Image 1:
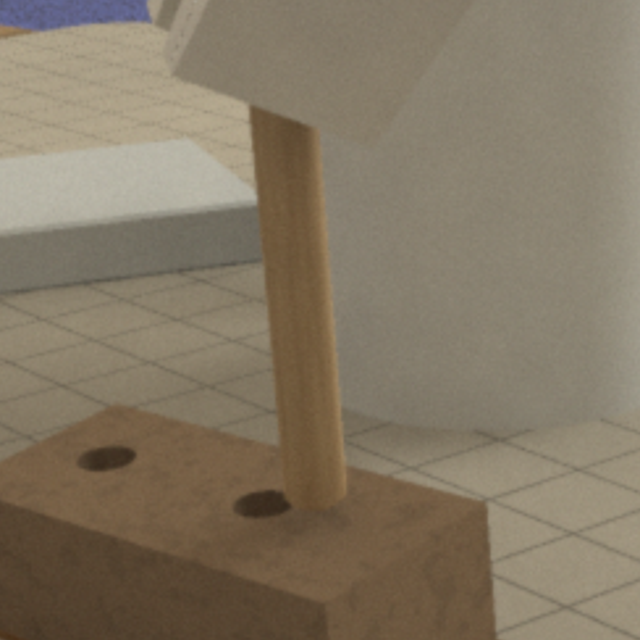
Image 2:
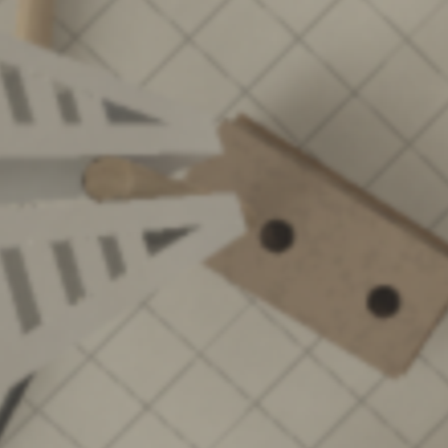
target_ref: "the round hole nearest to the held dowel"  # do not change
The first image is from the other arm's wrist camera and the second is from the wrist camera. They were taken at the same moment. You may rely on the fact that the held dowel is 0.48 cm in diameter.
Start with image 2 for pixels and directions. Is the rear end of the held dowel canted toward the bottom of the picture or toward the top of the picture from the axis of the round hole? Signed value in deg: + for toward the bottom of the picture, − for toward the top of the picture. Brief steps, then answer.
Tip at [240, 220]
50 mm back along its center line: [119, 183]
If it were straight, that would be at [140, 244]
The difference has a component of 60.6 px toward the top of the picture
At about 9.9 px/mm, that's 60.6 / 9.9 = 6.1 mm
Its rear end leans asin(6.1 / 50) = 7° that way, so its tip points toward the bottom of the picture
=> -7
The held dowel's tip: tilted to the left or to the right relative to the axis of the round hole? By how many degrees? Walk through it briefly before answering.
Tip at [240, 220]
50 mm back along its center line: [119, 183]
If it were straight, that would be at [140, 244]
The difference has a component of 21.6 px to the left
At about 10.5 px/mm, that's 21.6 / 10.5 = 2.1 mm
Its rear end leans asin(2.1 / 50) = 2° that way, so its tip points to the right
=> right, 2°
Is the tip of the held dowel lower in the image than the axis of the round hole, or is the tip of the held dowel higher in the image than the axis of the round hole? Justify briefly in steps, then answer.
Tip at [240, 220], round hole at [277, 236]
Gap along the axis ≈ 1.6 mm
Pushed straight in, it lands at [243, 219]
Its miss has a component of 16.6 px toward the top of the picture
Scale that way ≈ 6.97 px/mm
Offset = 16.6 / 6.97 = 2.4 mm
=> higher
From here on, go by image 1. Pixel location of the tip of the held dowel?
[315, 497]
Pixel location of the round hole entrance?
[263, 504]
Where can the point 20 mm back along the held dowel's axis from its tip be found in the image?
[296, 263]
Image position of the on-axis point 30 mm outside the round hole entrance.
[219, 132]
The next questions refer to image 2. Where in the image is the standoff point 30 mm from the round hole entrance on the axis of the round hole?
[233, 251]
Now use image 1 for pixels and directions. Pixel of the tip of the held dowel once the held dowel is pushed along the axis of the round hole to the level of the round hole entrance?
[317, 515]
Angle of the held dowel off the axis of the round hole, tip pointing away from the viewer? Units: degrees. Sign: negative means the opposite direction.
7
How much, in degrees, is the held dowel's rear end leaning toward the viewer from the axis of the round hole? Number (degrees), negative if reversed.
7
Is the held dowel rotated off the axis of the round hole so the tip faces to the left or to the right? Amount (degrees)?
left, 1°
